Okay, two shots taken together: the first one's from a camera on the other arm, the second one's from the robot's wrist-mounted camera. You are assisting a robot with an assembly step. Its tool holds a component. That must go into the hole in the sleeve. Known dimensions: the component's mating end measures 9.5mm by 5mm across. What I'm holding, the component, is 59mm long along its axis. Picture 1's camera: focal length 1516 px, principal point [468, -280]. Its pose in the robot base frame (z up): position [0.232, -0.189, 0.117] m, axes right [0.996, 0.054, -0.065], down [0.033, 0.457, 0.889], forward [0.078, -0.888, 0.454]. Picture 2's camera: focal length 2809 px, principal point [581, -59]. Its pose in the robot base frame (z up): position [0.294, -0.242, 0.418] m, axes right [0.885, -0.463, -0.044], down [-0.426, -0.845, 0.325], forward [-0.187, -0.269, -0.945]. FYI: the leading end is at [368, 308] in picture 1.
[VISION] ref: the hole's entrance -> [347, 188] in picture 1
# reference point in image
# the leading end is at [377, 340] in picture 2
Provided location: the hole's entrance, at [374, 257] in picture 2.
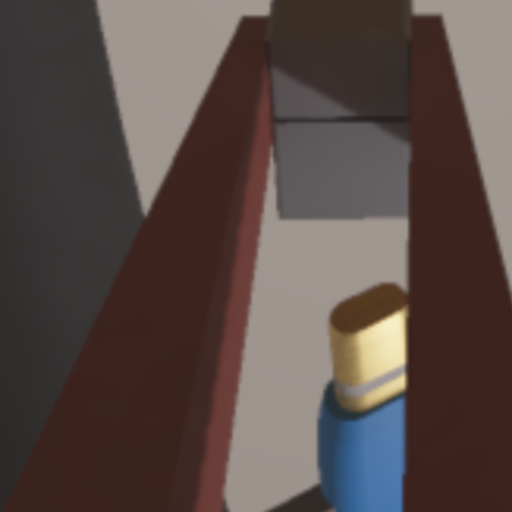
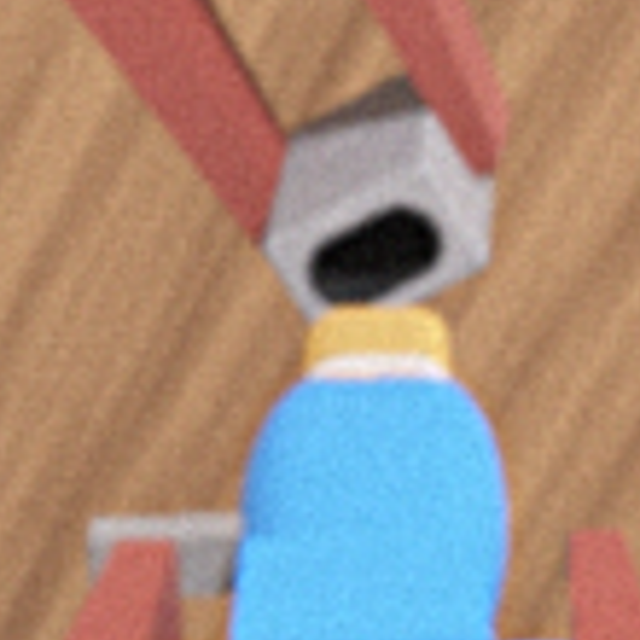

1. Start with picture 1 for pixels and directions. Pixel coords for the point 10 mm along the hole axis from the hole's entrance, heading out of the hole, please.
[350, 257]
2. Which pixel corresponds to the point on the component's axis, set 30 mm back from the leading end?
[385, 483]
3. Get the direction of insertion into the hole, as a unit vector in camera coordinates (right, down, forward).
[0.01, -0.89, -0.46]
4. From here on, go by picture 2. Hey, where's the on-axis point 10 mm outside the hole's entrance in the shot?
[365, 317]
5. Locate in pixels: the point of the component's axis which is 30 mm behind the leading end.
[370, 569]
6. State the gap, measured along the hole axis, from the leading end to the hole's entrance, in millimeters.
17 mm
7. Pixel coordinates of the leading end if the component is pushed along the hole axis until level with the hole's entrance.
[391, 238]
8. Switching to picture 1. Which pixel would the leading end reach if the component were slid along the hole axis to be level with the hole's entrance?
[364, 192]
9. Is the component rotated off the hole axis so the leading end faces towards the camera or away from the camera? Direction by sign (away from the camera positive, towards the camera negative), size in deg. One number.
-1
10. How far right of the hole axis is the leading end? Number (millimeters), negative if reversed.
2
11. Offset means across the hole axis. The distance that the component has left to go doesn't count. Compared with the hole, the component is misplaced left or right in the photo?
Right
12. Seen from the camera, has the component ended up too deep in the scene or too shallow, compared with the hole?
Too shallow
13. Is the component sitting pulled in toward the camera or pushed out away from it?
Pulled in toward the camera, 1 mm.
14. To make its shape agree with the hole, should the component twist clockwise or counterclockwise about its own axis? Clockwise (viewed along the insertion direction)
Counterclockwise
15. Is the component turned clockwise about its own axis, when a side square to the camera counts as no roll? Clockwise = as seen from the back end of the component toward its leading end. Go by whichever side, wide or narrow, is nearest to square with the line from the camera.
Yes
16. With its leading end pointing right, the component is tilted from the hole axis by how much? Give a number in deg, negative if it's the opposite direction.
-3
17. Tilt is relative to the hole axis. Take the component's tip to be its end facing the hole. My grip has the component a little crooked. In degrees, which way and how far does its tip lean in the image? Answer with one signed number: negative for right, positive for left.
3°
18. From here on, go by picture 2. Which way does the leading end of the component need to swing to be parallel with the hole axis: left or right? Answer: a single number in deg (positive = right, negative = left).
3
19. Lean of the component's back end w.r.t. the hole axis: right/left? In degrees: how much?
Right, 3°
